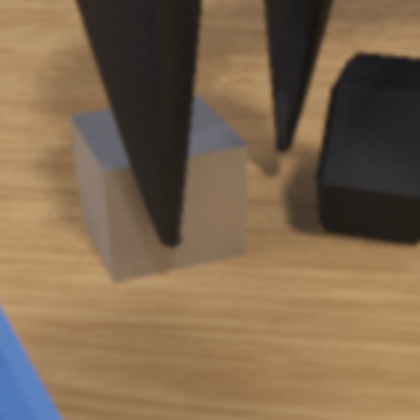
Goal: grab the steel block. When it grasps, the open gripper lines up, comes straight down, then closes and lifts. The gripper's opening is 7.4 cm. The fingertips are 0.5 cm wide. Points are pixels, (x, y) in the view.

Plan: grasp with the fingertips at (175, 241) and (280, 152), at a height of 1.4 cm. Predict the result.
It slips out as the fingers close.
